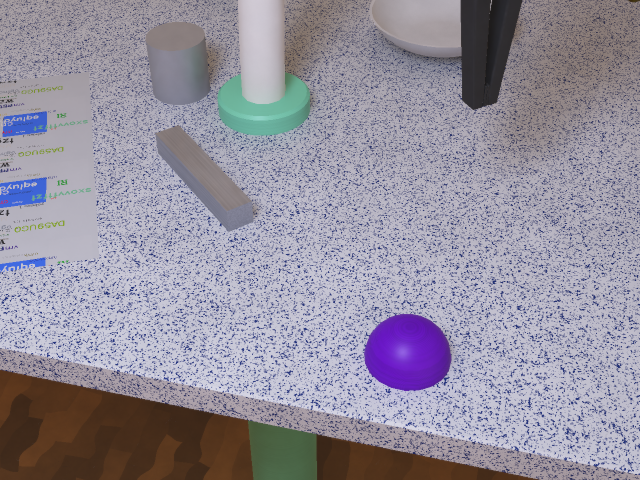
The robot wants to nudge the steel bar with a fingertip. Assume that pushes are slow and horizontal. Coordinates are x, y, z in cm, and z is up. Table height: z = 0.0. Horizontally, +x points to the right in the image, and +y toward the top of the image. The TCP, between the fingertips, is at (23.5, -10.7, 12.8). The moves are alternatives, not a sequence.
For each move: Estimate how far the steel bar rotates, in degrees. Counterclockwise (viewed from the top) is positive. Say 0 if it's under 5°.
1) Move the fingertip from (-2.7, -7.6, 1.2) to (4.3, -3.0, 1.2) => 34
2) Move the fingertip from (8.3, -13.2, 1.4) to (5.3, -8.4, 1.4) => 0
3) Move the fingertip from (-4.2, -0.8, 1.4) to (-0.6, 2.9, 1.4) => -28
